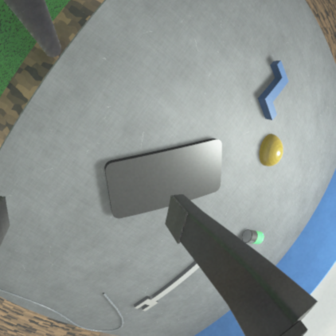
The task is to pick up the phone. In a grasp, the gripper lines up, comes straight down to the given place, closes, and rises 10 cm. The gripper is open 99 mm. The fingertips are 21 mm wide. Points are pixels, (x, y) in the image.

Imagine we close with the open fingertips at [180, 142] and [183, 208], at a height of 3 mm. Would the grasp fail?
No
